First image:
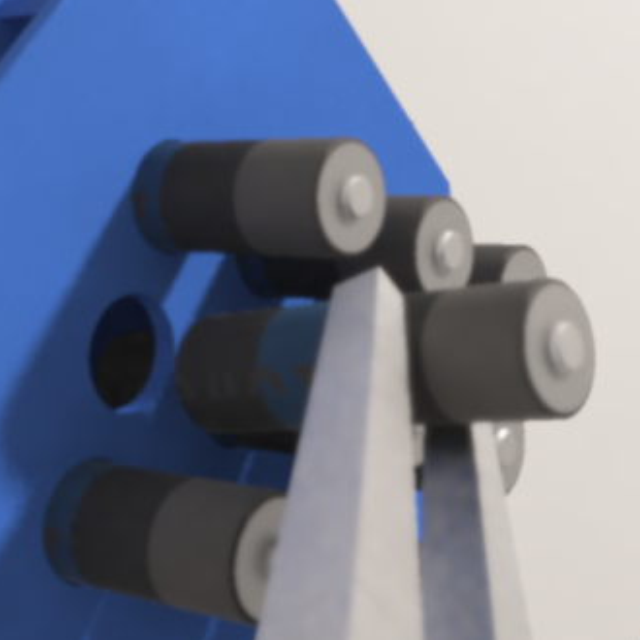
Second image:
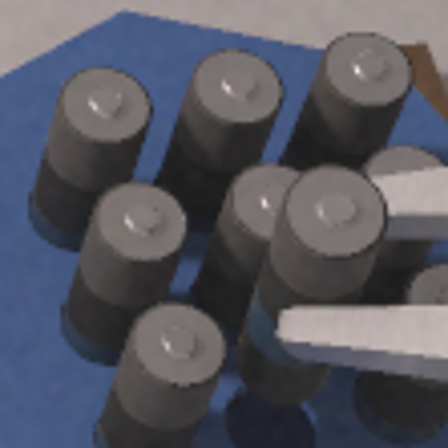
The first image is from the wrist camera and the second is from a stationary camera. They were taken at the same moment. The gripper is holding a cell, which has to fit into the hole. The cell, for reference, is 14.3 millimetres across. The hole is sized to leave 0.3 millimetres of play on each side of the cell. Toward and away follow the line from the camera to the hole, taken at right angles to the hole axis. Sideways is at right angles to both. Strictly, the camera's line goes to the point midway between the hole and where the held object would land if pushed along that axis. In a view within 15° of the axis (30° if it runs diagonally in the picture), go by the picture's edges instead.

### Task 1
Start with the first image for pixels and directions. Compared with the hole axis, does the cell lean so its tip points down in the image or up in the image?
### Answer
Down
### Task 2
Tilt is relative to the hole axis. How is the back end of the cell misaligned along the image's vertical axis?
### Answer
Tilted up
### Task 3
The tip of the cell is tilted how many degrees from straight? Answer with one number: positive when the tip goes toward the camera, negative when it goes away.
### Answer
-3.6°
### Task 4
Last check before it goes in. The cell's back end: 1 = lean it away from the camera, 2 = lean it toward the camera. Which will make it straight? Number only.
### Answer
1
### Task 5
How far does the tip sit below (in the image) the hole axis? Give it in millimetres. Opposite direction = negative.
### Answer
1.5
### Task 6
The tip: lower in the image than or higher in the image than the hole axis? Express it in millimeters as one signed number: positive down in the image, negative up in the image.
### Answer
1.5
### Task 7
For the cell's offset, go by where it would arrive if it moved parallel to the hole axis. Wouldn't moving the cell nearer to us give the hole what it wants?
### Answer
Yes
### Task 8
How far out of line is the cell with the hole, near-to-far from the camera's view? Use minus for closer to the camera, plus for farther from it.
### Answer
+4.4 mm
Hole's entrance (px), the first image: [132, 353]
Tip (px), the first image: [214, 373]
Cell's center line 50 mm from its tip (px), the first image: [560, 347]
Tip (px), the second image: [282, 361]
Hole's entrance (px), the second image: [272, 421]
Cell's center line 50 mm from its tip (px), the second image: [335, 211]
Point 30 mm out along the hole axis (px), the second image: [318, 321]
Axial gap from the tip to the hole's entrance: 10.2 mm
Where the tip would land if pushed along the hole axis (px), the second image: [267, 394]
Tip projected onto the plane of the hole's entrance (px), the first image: [155, 367]
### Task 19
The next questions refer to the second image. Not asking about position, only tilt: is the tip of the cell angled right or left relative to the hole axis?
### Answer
Right
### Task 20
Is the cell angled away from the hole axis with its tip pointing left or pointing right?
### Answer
Right
